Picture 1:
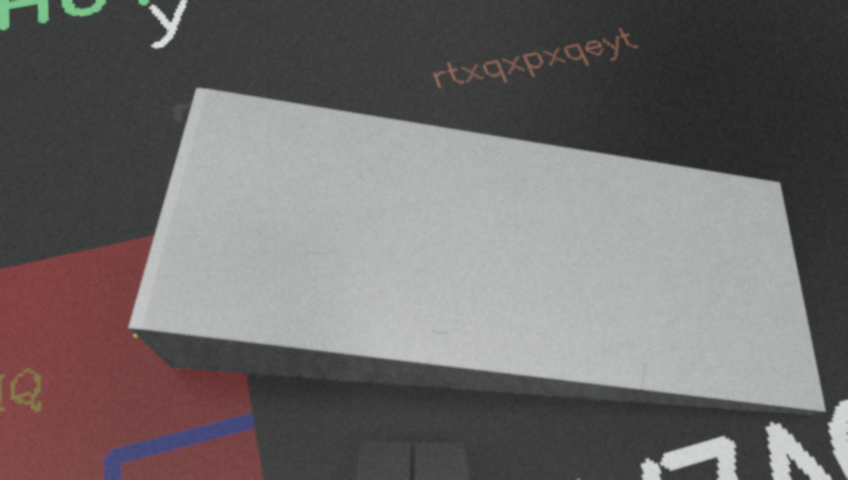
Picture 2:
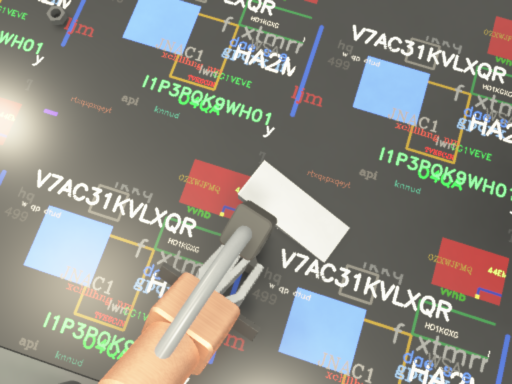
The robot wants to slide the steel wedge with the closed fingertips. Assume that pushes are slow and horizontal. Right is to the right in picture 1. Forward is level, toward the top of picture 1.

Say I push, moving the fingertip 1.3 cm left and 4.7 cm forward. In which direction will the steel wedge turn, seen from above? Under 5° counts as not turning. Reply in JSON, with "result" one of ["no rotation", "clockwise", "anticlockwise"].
{"result": "clockwise"}

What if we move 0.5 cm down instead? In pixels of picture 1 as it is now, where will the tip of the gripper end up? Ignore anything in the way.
(412, 474)
